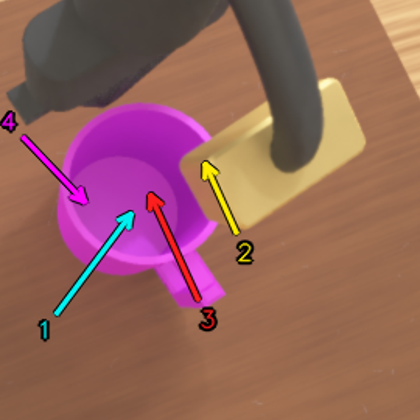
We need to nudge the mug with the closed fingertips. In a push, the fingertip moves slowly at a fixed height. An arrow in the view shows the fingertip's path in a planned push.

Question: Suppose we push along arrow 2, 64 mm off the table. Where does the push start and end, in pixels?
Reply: From (236, 232) to (205, 164)

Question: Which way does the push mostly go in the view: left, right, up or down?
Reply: up

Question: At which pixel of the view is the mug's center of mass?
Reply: (134, 210)

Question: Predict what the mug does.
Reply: It slides, and turns counterclockwise by about 30° (seen from above).
